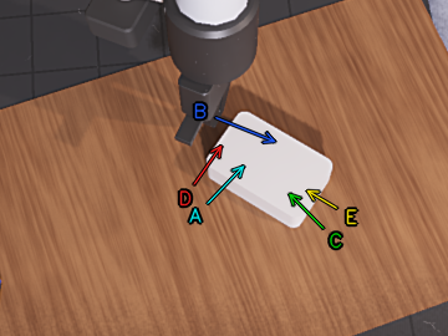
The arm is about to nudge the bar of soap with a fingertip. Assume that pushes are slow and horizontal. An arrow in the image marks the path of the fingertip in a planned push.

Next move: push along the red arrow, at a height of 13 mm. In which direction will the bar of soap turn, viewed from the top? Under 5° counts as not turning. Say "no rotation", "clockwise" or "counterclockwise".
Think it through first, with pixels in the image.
The push goes from (194, 184) to (220, 146).
In the image, it goes mostly up.
The center of mass is at (268, 169).
The push's line passes left of the center of mass.
Pushing up, left of the center of mass, turns it clockwise.
Answer: clockwise
